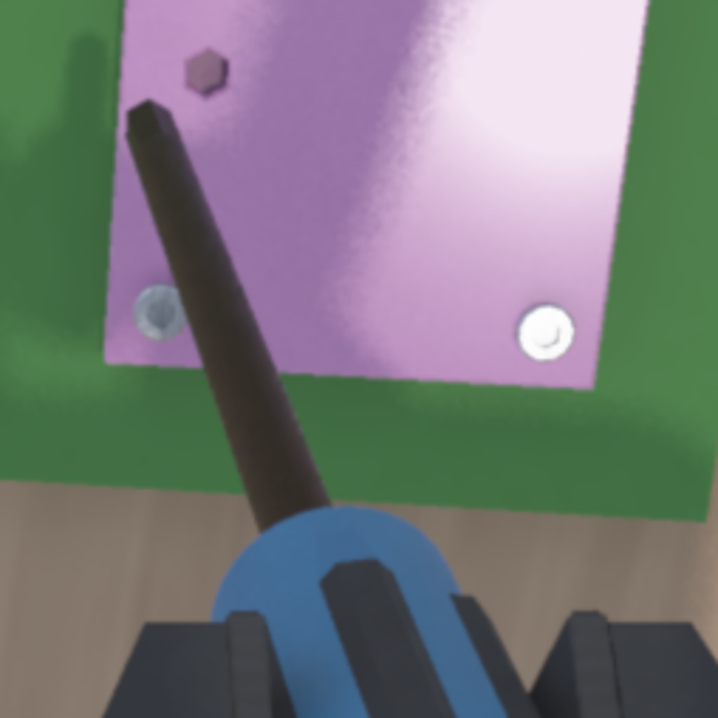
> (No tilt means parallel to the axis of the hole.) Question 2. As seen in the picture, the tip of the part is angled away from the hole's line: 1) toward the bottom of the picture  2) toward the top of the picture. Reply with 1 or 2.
2
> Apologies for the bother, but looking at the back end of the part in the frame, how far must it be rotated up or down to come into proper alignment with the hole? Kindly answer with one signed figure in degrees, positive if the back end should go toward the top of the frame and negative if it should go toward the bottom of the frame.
+10°
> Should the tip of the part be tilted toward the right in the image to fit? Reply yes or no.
yes
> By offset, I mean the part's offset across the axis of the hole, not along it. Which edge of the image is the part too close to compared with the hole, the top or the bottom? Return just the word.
bottom
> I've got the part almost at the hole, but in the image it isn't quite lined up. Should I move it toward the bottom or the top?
top
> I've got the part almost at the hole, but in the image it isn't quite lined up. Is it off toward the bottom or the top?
bottom
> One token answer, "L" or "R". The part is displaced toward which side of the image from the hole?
L
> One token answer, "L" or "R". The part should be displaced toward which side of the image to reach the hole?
R
